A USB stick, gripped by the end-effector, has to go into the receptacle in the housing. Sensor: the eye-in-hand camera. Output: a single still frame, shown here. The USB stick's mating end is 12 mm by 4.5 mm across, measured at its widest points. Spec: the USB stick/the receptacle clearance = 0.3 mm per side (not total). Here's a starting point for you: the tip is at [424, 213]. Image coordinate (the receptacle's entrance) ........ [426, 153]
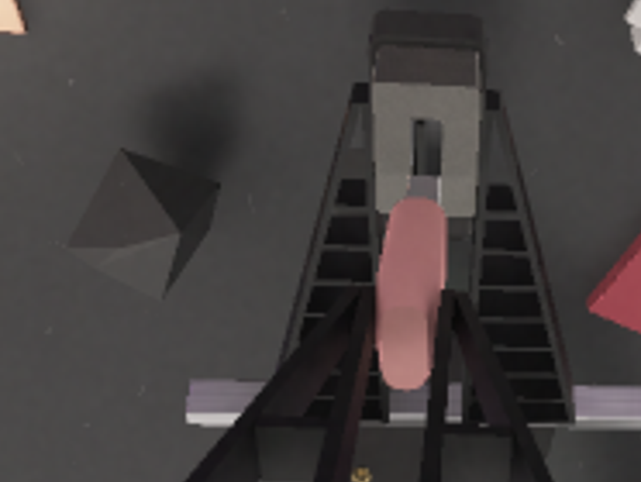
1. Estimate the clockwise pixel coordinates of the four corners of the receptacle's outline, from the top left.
[410, 118], [442, 120], [441, 186], [411, 185]
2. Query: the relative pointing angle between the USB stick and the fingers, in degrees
0
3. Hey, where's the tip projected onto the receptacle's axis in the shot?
[424, 232]
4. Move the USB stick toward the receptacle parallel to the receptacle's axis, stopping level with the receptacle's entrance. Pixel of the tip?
[426, 135]
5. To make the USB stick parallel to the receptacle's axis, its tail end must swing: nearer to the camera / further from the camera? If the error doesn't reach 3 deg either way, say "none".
further
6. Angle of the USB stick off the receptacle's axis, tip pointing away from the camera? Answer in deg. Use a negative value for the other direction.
7
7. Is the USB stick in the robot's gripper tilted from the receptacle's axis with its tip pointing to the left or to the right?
right
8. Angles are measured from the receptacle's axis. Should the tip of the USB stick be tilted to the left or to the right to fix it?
The tip should be tilted to the left.
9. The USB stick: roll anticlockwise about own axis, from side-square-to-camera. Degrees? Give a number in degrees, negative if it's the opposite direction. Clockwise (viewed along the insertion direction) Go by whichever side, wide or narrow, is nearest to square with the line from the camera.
7
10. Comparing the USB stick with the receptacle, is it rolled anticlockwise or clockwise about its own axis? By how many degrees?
0 deg
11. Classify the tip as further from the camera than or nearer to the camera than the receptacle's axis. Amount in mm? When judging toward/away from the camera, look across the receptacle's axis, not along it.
3.4 mm nearer
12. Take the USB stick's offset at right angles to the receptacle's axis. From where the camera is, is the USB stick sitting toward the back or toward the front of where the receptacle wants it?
front
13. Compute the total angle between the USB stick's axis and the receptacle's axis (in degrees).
8
